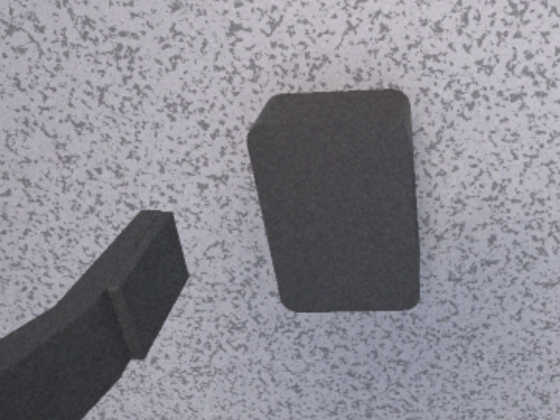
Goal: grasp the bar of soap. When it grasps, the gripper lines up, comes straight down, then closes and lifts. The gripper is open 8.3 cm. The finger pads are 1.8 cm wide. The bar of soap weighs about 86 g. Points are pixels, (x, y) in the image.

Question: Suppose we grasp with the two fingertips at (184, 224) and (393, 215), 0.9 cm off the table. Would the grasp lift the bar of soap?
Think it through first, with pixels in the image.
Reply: Way in: a finger hits the bar of soap at (398, 258).
Answer: No.
